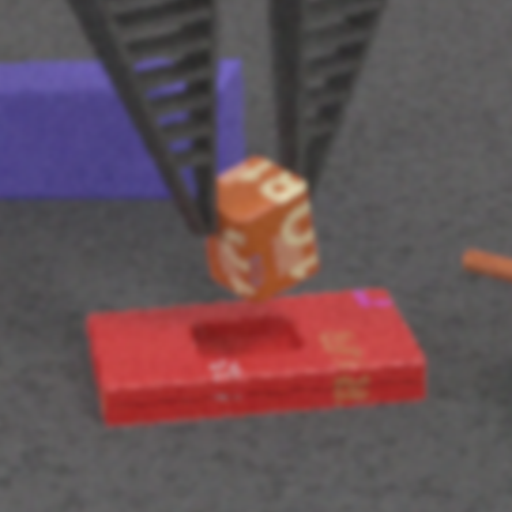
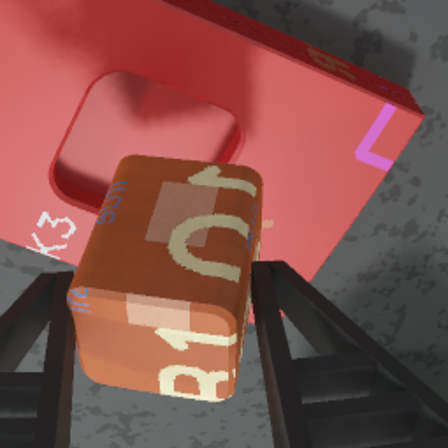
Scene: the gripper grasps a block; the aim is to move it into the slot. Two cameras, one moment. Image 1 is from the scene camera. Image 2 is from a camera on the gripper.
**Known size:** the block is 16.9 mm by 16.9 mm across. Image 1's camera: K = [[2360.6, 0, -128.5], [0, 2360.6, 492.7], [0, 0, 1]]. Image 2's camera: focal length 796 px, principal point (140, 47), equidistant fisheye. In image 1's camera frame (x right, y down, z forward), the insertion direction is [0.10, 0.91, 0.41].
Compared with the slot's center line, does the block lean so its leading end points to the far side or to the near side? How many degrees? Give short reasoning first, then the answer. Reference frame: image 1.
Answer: If it were straight, the block would be seen about 70° from end-on
It's seen about 55° from end-on
Its back end leans 70 - 55 = 15° to the near side, so its leading end points to the far side
Final answer: 15° to the far side
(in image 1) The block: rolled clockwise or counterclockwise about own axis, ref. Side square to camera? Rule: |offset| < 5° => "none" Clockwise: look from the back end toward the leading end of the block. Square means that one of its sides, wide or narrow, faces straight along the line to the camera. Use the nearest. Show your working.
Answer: Across its leading end, its midline runs from (234, 291) to (295, 256)
Square to the camera, that would run from (227, 280) to (303, 266)
So it's rolled about 31° counterclockwise
Final answer: counterclockwise
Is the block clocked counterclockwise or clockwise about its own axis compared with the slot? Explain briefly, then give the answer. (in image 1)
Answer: Across its leading end, its midline runs from (234, 291) to (295, 256)
Matched to the slot, that would run from (227, 282) to (303, 264)
So it's rolled about 28° counterclockwise
Final answer: counterclockwise
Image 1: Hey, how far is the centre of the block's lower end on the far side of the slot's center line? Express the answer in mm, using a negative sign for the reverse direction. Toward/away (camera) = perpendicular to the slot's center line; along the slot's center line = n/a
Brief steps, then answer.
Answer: Image 1: leading end at (265, 273), slot at (246, 336)
Image 2: leading end at (192, 209), slot at (145, 158)
Let g be the gap along the axis, d the offset away from image 1's camera, and s the offset to the right in image 1
s ≈ 4.2 mm
In image 1 it looks 12.6 mm out along the axis: 0.93 g + 0.36 d = 12.6
In image 2 it looks 6.3 mm out along the axis: 0.54 g - 0.7 d + 0.47 s = 6.3
Solving: g = 12.3 mm, d = 3.3 mm
Final answer: 3.3
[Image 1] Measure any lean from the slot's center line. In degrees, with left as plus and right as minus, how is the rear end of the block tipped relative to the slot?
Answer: +7°
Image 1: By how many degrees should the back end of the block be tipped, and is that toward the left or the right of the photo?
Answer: 7°, toward the right.
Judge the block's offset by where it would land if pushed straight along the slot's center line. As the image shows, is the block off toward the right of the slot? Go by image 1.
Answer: Yes
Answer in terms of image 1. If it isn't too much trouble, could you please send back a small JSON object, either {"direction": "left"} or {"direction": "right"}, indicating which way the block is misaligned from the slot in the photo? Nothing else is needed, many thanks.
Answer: {"direction": "right"}
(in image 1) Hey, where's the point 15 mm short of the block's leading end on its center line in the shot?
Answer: (254, 212)
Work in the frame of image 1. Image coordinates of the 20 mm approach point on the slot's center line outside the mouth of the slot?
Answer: (243, 243)
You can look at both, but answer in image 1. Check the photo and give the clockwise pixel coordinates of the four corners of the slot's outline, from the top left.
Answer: (188, 322), (290, 313), (306, 350), (200, 359)
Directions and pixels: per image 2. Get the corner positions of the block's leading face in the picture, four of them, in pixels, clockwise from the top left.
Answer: (123, 153), (258, 167), (255, 260), (133, 246)
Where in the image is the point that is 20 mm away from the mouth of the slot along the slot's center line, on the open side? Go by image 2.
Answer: (148, 255)
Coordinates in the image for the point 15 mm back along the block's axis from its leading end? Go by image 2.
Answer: (165, 307)
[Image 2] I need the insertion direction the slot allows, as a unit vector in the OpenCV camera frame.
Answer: [-0.01, -0.42, 0.91]
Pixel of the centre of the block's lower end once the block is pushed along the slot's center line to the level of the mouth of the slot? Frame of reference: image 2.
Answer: (186, 155)
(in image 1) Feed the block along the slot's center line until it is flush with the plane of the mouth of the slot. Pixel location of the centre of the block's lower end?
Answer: (267, 329)
